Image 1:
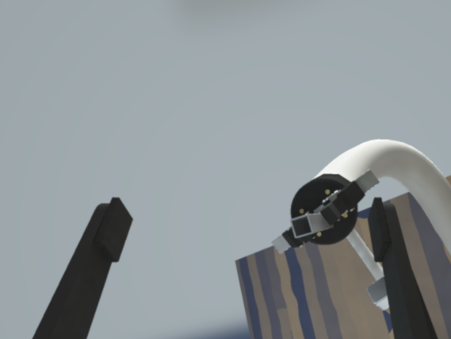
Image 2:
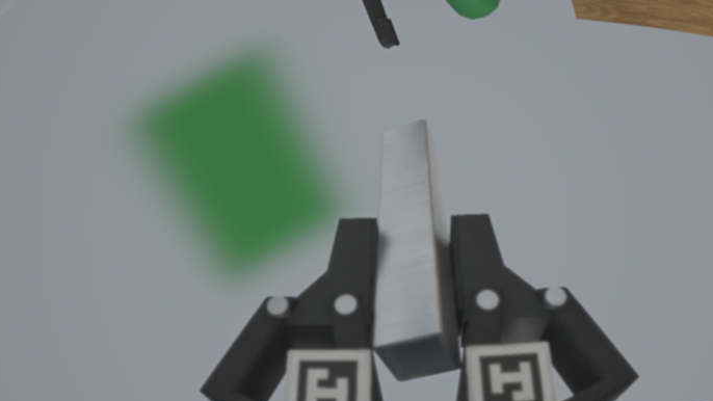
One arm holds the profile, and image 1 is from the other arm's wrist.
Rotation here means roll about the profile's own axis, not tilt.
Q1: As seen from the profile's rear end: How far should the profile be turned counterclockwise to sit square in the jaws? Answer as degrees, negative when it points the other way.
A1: -19
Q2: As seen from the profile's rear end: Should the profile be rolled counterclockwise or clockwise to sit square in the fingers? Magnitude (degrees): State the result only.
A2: 19° clockwise
